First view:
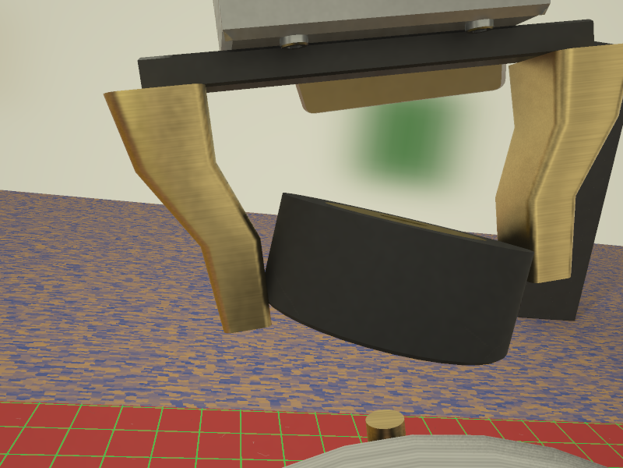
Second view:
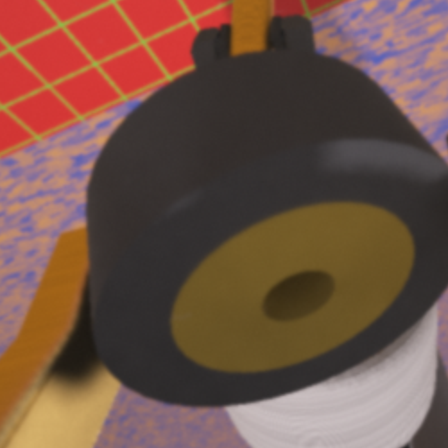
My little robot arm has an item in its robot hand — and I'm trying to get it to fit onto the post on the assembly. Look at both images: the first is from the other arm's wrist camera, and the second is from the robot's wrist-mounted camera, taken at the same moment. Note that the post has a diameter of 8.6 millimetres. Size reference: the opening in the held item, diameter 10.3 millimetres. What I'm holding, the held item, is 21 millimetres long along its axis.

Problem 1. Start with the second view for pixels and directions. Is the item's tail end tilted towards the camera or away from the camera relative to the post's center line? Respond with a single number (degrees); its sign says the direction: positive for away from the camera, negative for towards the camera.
-9

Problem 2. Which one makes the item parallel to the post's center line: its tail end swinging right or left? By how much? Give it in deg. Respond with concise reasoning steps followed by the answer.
Leading end at [254, 190]
20 mm back along its center line: [296, 290]
If it were straight, that would be at [250, 308]
The difference has a component of 44.4 px right
At about 7.46 px/mm, that's 44.4 / 7.46 = 6.0 mm
Its tail end leans asin(6.0 / 20) = 17° that way, so its leading end points left
Answer: left, 17°

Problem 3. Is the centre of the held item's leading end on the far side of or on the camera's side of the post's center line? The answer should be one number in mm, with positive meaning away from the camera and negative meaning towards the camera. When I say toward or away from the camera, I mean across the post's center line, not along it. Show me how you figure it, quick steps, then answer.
The second view: leading end at [254, 190], post at [249, 75]
The first view: leading end at [380, 318], post at [384, 418]
Let g be the gap along the axis, d the offset away from the second view's camera, and s the offset to the right in the second view
s ≈ 1.6 mm
In the second view it looks 18.2 mm out along the axis: 0.65 g + 0.76 d - 0.01 s = 18.2
In the first view it looks 19.9 mm out along the axis: 0.88 g - 0.47 d - 0.09 s = 19.9
Solving: g = 24.4 mm, d = 3.1 mm
Answer: +3.1
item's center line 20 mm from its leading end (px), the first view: [402, 225]
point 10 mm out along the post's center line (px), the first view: [380, 376]
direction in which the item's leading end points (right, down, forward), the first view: [-0.22, 0.97, 0.09]
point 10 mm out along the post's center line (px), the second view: [247, 112]
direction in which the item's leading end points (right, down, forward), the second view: [-0.31, -0.59, 0.75]
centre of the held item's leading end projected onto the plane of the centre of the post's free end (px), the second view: [257, 88]
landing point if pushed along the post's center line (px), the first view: [390, 426]
